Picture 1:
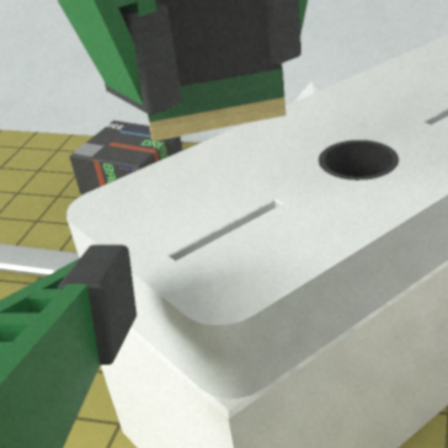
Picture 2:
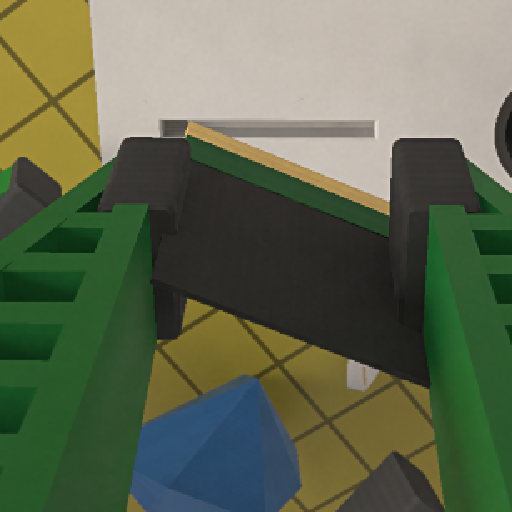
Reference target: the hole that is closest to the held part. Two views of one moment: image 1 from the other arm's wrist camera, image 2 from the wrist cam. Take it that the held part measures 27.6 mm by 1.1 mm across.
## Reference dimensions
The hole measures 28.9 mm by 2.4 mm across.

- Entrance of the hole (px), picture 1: (227, 228)
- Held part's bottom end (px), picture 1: (220, 127)
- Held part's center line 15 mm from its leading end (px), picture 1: (210, 54)
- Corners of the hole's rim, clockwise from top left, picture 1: (168, 255), (274, 199), (281, 203), (175, 260)
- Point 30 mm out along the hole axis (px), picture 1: (209, 97)
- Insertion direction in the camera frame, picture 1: [0.03, 0.76, 0.65]
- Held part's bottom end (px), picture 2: (296, 168)
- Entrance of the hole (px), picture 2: (268, 130)
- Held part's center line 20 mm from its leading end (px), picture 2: (295, 246)
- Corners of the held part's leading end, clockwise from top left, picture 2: (191, 121), (402, 207), (398, 214), (187, 129)
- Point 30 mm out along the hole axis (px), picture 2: (260, 229)
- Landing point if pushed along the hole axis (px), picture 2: (298, 105)
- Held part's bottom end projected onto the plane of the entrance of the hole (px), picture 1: (232, 214)

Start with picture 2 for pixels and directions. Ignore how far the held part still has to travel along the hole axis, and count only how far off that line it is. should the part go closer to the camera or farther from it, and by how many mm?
farther from the camera, 3.8 mm

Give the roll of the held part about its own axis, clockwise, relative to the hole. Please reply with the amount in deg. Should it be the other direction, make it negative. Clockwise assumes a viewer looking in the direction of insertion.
24

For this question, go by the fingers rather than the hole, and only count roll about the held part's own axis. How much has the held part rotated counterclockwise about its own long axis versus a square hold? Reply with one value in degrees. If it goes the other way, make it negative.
-24

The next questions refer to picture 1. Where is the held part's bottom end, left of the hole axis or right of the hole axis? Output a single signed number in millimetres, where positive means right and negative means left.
1.3

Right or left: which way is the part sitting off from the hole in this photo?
right
